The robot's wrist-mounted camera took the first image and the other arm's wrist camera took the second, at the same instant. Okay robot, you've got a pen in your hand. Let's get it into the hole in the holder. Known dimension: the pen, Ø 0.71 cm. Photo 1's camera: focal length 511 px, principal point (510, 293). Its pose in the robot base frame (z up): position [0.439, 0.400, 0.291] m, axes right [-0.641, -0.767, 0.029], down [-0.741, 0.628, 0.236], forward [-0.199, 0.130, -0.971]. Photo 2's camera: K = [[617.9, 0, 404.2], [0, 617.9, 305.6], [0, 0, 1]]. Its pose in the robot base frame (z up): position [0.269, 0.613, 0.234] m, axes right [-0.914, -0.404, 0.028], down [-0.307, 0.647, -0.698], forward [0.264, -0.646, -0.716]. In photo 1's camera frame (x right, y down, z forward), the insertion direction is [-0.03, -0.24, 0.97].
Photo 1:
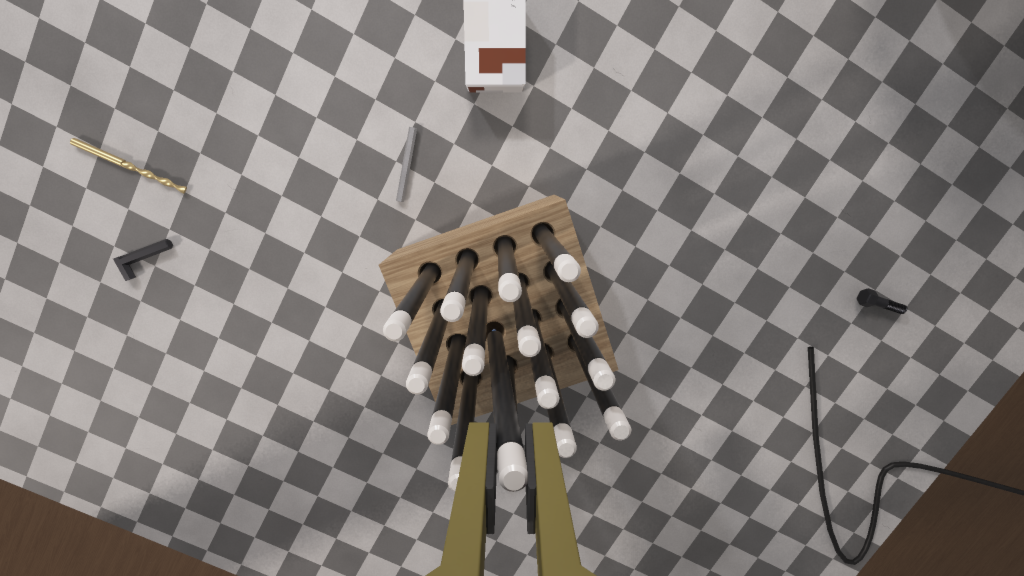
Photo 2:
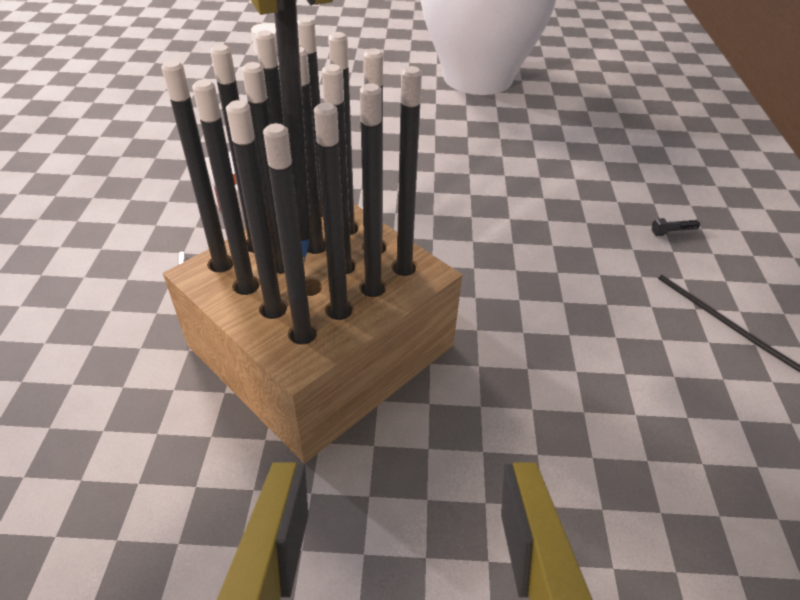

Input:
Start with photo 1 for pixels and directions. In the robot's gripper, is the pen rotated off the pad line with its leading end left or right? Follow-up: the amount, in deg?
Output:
4 degrees left
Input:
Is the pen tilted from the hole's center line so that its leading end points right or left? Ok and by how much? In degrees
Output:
2 degrees left
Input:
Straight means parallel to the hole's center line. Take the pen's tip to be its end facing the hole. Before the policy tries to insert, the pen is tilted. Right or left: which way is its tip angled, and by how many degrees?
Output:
Left, 2 degrees
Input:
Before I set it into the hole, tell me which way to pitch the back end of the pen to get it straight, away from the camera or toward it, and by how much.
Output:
Away from the camera by 2°
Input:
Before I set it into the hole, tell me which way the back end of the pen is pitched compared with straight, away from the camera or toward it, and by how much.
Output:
Toward the camera by 2°
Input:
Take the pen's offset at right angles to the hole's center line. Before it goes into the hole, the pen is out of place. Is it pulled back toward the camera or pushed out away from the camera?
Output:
Pulled back
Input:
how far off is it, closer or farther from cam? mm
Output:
closer, 4.6 mm
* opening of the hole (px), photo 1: (494, 332)
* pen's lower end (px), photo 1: (493, 329)
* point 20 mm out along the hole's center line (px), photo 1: (493, 345)
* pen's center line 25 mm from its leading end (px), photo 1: (496, 345)
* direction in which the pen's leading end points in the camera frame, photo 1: [-0.07, -0.21, 0.98]
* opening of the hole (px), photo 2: (310, 286)
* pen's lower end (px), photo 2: (304, 262)
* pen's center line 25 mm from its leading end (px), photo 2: (300, 212)
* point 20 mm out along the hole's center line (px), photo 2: (305, 250)
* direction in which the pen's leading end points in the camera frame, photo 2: [-0.05, 0.73, 0.69]
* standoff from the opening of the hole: 10.1 mm
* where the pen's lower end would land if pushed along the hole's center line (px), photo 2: (306, 279)
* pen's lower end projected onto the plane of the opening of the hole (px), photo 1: (494, 323)
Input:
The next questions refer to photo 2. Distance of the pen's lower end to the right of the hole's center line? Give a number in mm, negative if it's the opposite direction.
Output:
-1.2
